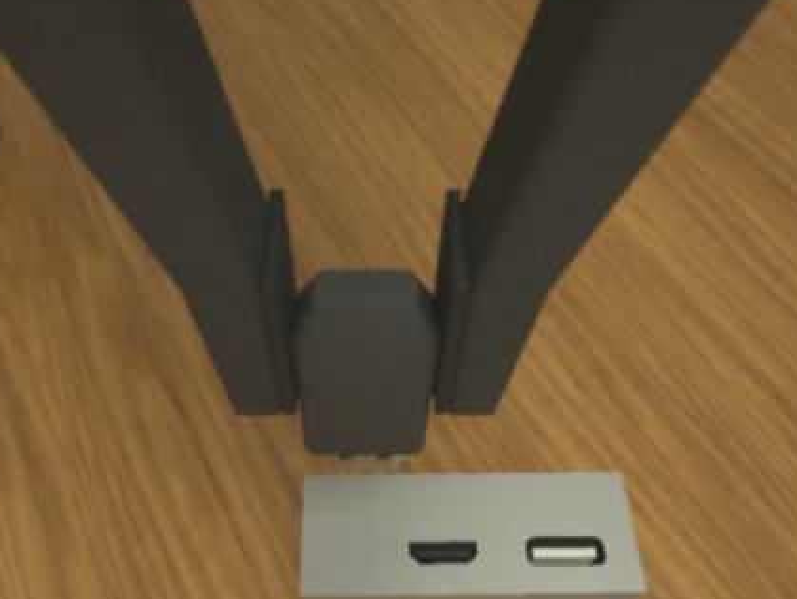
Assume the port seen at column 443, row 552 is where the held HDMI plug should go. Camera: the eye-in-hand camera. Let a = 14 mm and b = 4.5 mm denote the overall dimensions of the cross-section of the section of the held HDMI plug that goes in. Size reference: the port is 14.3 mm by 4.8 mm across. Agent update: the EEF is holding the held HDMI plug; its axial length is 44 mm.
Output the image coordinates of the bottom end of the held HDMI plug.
(364,456)
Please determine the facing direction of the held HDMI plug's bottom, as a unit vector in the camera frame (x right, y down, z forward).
[0.00, 0.53, 0.85]
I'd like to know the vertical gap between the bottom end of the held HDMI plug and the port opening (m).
0.0352
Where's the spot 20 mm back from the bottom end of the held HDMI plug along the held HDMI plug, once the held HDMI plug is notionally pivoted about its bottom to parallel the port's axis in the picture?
(364,395)
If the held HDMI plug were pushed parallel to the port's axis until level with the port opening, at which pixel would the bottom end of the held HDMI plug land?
(364,532)
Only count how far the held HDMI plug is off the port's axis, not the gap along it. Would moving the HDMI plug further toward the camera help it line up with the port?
Yes
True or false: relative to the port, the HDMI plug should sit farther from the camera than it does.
False
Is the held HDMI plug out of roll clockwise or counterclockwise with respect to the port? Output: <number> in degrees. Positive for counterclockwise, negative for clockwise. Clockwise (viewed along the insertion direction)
-1
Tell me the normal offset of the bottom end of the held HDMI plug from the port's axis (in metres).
0.0169
